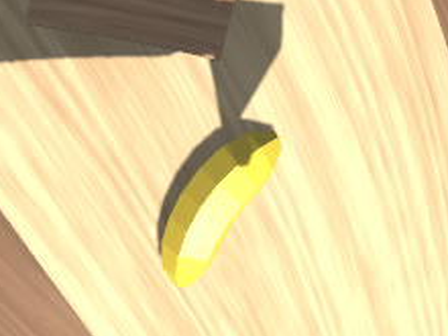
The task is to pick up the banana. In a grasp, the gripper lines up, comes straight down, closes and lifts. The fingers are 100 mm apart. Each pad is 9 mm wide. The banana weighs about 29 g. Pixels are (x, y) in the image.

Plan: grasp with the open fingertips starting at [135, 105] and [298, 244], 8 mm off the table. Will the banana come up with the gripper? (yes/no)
yes
